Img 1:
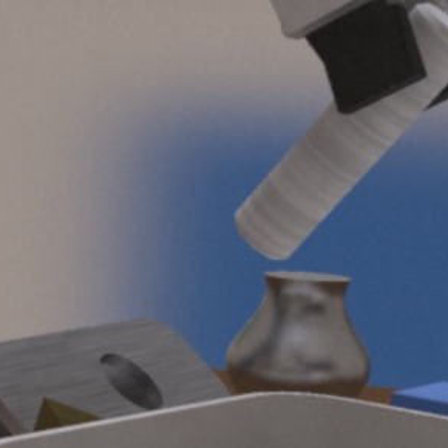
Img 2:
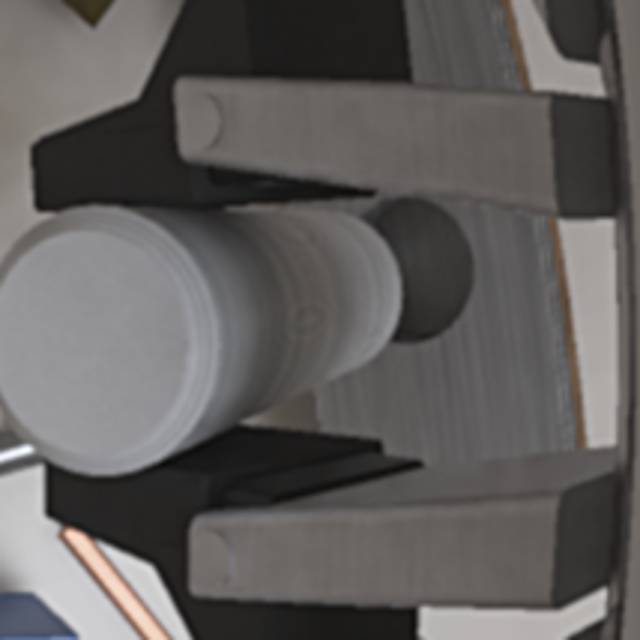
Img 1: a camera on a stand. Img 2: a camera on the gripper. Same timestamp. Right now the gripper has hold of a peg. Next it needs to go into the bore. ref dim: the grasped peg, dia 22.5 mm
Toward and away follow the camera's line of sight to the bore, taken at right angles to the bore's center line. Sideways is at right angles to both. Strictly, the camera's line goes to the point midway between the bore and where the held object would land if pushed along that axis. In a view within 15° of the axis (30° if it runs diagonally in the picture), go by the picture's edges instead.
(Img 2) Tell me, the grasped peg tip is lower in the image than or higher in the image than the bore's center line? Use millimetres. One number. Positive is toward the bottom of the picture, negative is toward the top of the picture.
0.5
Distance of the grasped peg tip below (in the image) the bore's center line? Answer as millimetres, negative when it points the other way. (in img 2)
0.5
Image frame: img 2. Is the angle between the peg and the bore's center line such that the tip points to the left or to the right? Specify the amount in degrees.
0°
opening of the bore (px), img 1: (131, 381)
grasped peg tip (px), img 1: (257, 239)
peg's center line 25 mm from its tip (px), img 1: (309, 181)
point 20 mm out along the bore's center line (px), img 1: (167, 341)
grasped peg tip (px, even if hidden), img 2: (329, 291)
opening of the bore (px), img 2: (405, 270)
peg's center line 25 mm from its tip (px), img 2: (283, 301)
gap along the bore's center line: 67.2 mm
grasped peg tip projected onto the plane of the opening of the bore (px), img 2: (408, 273)
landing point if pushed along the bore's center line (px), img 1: (131, 380)
